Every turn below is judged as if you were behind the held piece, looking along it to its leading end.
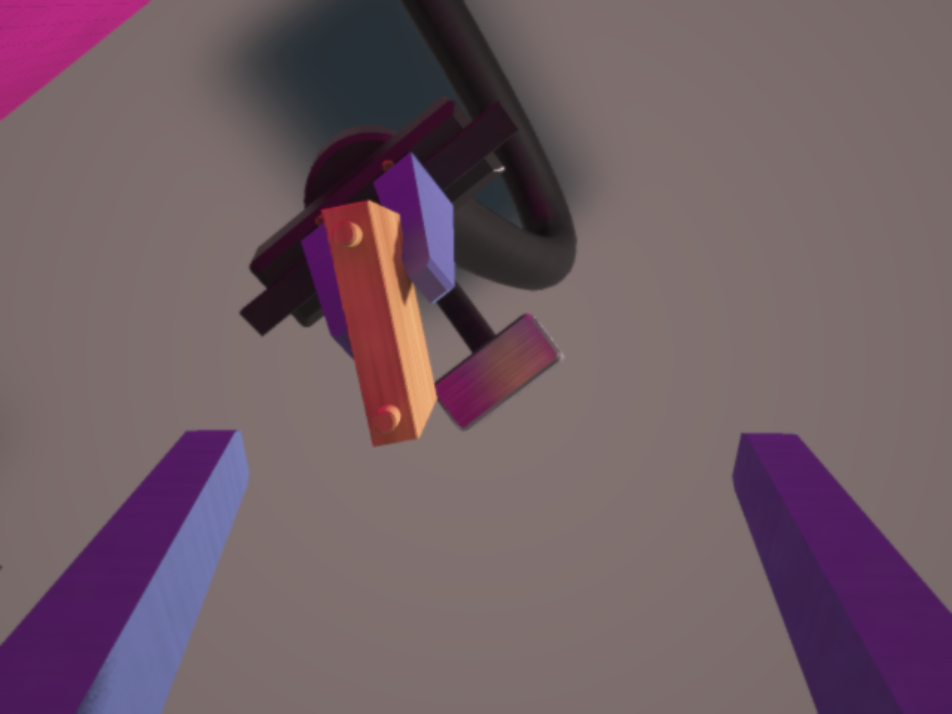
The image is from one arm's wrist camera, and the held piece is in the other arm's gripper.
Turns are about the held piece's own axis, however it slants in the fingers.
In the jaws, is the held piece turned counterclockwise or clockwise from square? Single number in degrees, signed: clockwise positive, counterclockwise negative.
-26.9
